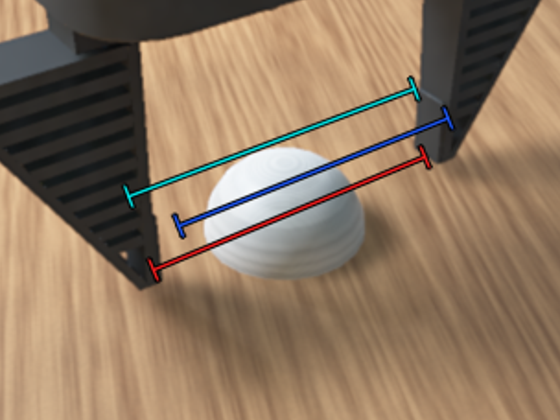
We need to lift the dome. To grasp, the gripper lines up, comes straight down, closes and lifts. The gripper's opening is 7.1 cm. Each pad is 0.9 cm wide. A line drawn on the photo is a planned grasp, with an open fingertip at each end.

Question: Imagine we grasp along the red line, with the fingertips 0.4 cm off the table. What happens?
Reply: It's held firmly, and lifts cleanly.
